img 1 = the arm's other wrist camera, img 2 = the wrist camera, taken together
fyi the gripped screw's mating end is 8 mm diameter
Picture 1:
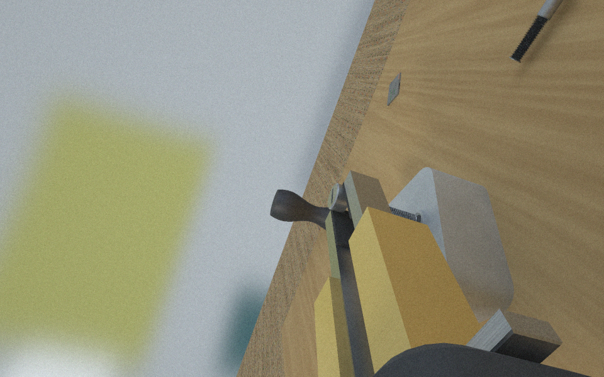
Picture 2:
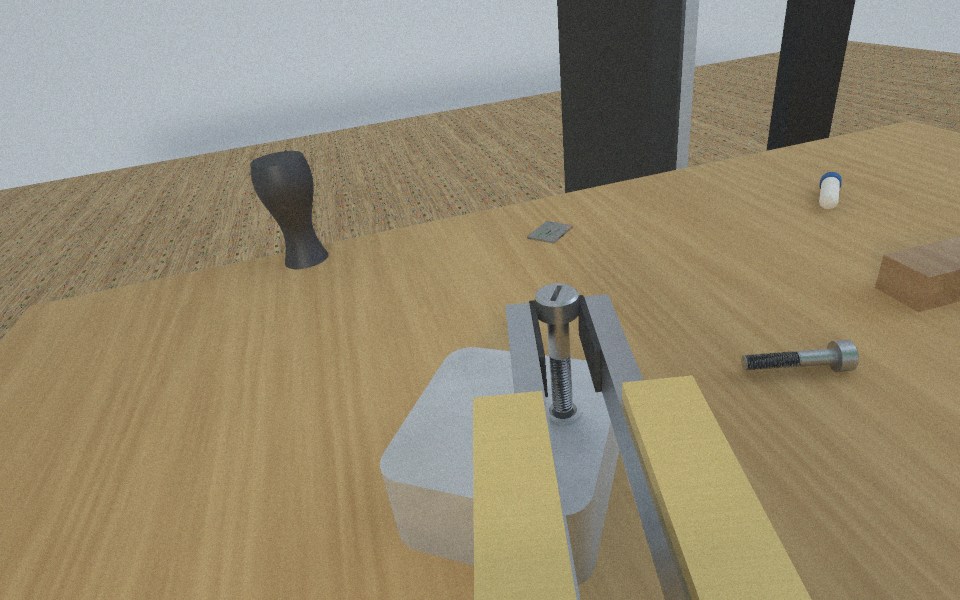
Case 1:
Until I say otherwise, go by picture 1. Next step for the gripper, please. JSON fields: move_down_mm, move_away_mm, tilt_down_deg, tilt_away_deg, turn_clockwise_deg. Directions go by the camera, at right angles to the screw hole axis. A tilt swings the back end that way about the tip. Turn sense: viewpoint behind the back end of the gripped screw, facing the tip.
{"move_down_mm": -0.1, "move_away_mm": 0.1, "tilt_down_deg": 0, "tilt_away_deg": 0, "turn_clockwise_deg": 0}

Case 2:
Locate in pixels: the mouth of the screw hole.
(415, 221)

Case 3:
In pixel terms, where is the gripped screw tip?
(413, 220)

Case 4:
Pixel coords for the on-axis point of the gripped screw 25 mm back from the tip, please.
(374, 208)

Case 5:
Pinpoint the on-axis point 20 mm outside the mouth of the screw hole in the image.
(385, 211)

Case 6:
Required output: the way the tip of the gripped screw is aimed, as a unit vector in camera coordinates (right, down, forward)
[0.94, 0.29, 0.20]

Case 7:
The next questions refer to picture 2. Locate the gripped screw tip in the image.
(562, 406)

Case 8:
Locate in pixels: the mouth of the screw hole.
(562, 409)

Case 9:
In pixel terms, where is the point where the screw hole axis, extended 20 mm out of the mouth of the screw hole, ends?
(560, 368)

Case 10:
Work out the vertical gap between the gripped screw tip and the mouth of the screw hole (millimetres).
2

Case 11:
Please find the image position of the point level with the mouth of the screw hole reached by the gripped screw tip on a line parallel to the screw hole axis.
(562, 409)

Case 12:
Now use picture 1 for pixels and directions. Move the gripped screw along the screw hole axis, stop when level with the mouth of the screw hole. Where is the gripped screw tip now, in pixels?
(415, 221)
